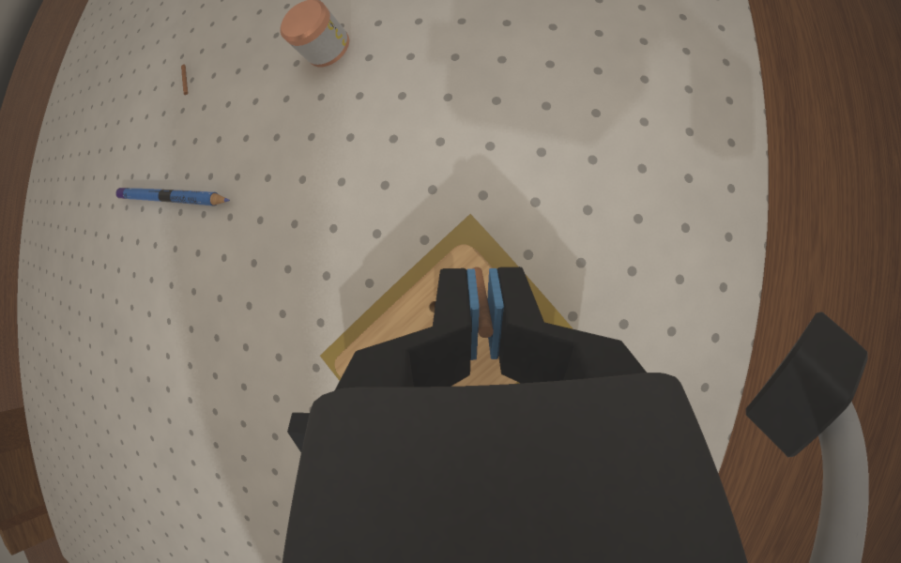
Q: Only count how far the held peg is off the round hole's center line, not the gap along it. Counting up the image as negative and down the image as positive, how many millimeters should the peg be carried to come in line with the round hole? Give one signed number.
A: +13 mm
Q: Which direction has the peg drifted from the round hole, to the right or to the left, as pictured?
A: It has drifted to the right.
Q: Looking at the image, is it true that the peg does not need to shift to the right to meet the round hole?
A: Yes
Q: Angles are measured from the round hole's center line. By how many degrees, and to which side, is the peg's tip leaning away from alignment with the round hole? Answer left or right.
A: 11 degrees, left
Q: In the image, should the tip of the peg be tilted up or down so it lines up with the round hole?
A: down
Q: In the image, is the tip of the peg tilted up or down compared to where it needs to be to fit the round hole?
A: up
